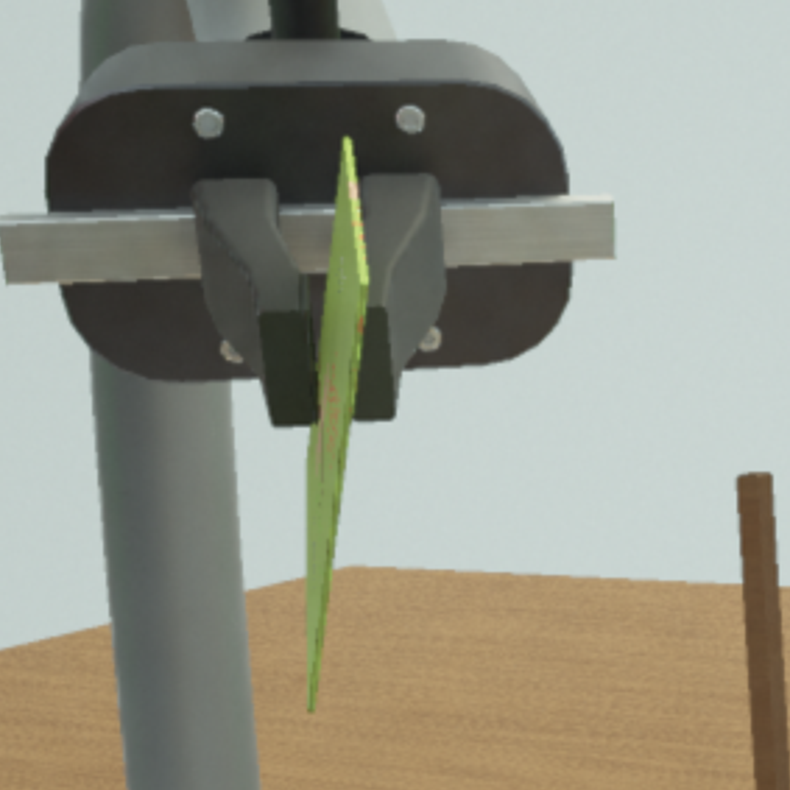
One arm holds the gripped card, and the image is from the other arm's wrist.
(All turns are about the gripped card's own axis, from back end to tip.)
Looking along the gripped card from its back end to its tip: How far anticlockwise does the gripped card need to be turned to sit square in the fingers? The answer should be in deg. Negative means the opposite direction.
-11
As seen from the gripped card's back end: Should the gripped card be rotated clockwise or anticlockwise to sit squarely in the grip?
clockwise
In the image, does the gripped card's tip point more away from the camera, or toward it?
toward
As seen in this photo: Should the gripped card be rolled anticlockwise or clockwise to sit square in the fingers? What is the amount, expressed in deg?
anticlockwise, 11°
